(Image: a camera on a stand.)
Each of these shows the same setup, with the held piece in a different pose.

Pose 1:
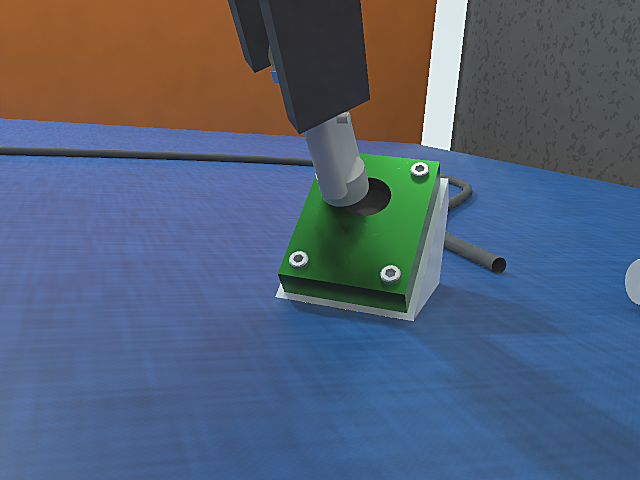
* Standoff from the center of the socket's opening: 1.6 mm

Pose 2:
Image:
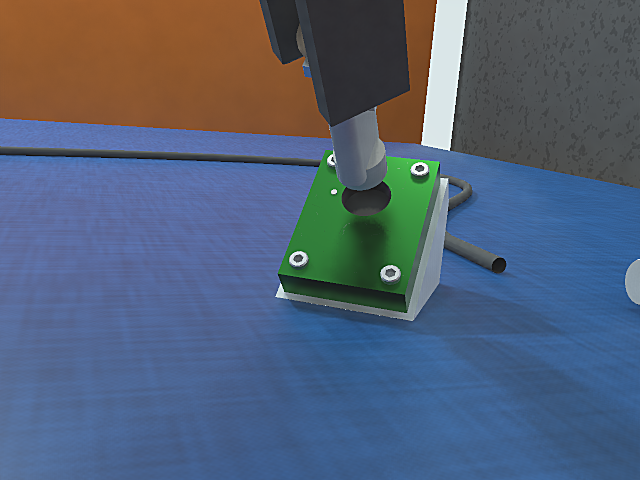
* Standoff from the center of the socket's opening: 11.9 mm

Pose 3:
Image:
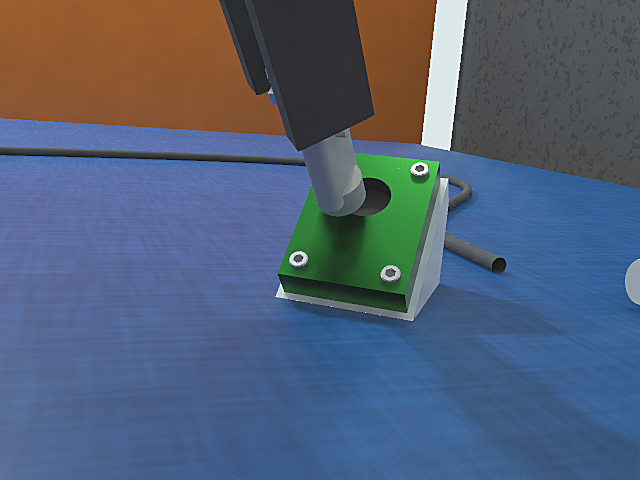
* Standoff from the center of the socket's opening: 3.9 mm

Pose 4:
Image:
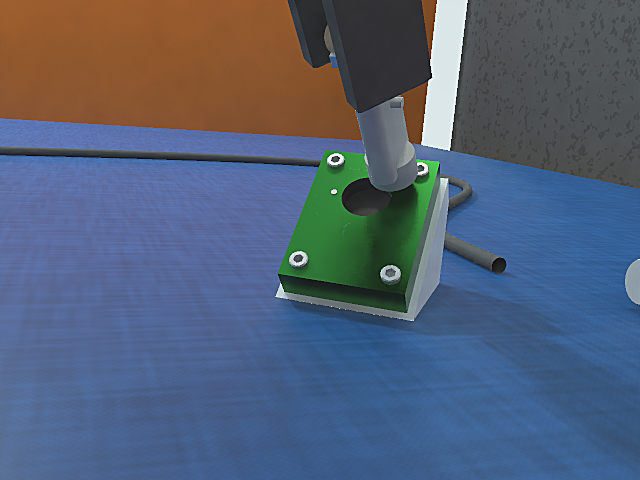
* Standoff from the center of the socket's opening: 3.7 mm

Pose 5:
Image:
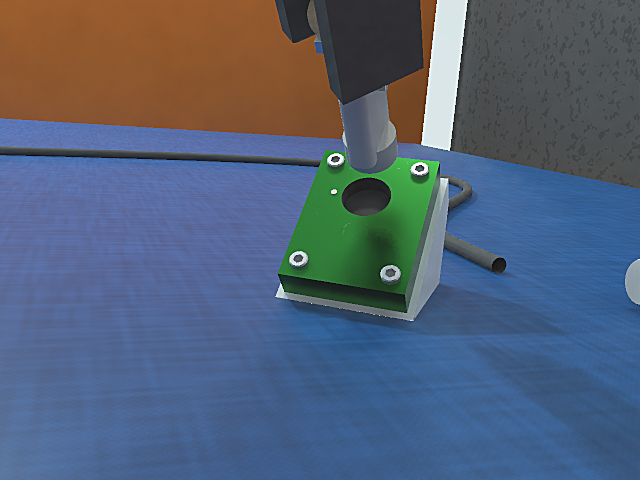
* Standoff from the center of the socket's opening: 17.3 mm

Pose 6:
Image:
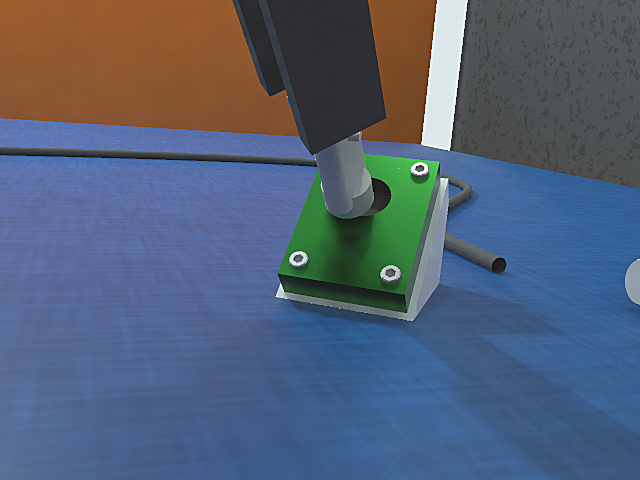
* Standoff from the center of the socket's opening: 1.8 mm

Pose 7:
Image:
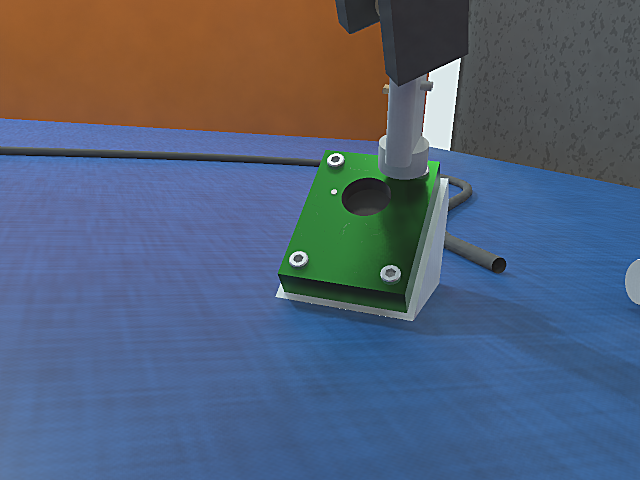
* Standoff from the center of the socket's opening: 4.6 mm

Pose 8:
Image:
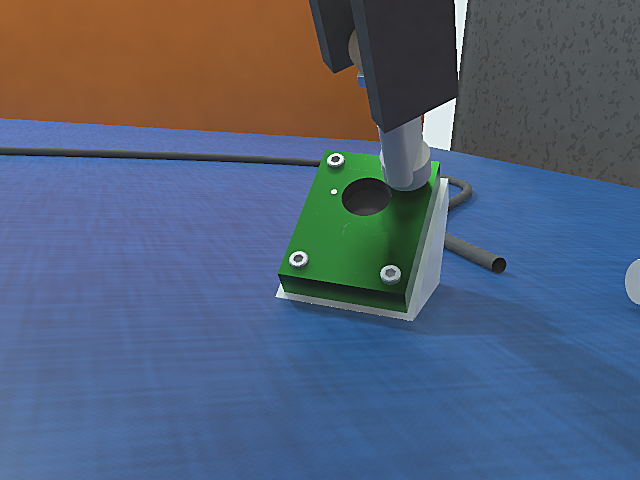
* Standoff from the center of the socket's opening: 3.0 mm
